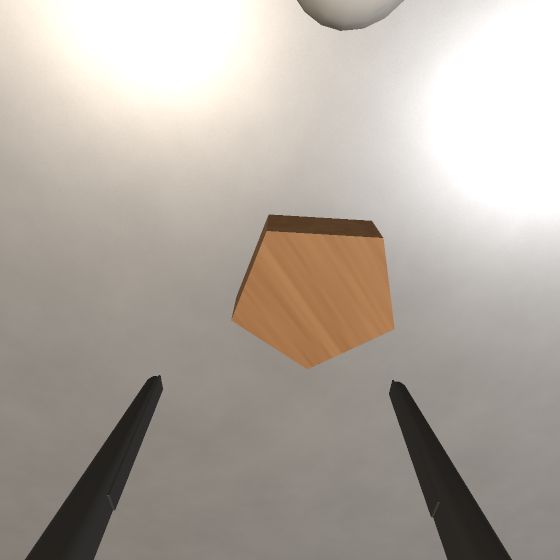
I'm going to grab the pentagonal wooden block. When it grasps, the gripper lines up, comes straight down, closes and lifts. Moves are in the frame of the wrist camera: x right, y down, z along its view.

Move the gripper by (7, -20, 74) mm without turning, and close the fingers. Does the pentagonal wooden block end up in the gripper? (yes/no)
no

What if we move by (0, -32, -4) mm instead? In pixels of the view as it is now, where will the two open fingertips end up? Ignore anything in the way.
(157, 287) and (394, 293)

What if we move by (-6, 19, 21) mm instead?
(165, 413) and (359, 417)

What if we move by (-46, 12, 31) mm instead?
(78, 388) and (259, 392)

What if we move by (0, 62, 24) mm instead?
(182, 514) and (371, 518)

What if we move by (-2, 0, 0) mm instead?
(154, 382) and (383, 387)

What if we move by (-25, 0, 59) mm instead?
(151, 347) and (303, 350)

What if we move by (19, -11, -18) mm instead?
(208, 362) and (476, 368)

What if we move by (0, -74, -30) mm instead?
(121, 127) and (427, 135)
